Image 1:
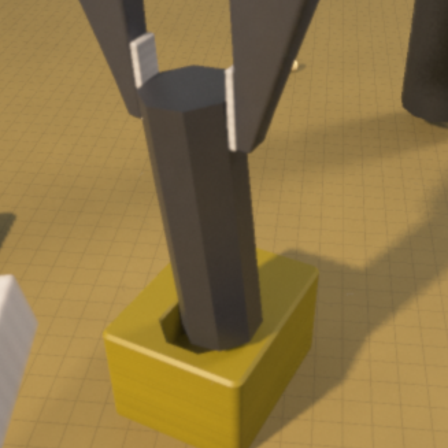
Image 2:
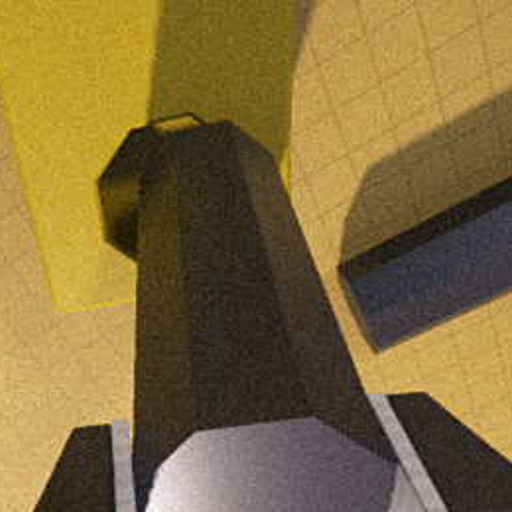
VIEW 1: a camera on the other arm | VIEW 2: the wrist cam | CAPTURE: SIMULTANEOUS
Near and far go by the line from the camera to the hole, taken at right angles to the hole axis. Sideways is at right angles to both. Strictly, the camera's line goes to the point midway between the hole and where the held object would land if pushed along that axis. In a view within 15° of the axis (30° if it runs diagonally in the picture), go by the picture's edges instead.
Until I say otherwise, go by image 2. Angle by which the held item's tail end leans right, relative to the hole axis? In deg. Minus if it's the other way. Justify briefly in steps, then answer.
Tip at [207, 194]
50 mm back along its center line: [226, 312]
If it were straight, that would be at [249, 293]
The difference has a component of 27.2 px left
At about 6.27 px/mm, that's 27.2 / 6.27 = 4.3 mm
Its tail end leans asin(4.3 / 50) = 5° that way, so its tip points right
=> -5
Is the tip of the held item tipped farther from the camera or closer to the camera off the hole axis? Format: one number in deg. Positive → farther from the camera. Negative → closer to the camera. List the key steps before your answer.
Tip at [207, 194]
50 mm back along its center line: [226, 312]
If it were straight, that would be at [249, 293]
The difference has a component of 9.1 px farther from the camera
At about 5.35 px/mm, that's 9.1 / 5.35 = 1.7 mm
Its tail end leans asin(1.7 / 50) = 2° that way, so its tip points closer to the camera
=> -2
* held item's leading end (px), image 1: [222, 322]
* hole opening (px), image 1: [203, 321]
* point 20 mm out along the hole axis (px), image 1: [202, 282]
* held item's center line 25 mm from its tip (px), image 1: [215, 272]
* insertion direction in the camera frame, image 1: [-0.03, 0.75, 0.66]
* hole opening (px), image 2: [169, 198]
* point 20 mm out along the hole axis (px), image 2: [178, 230]
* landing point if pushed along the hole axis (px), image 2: [205, 189]
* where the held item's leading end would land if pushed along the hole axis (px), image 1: [222, 328]
